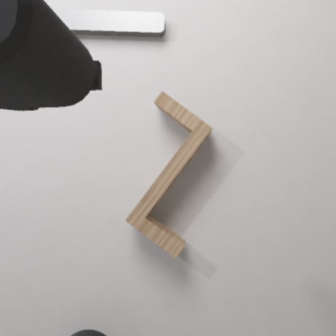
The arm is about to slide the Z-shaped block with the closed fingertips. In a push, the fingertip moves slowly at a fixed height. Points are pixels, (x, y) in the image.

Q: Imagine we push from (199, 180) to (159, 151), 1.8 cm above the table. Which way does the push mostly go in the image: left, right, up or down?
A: left

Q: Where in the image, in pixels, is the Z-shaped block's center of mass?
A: (170, 174)

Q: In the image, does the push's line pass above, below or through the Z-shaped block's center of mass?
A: Above it

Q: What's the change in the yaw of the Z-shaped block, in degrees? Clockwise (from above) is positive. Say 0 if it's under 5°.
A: -24
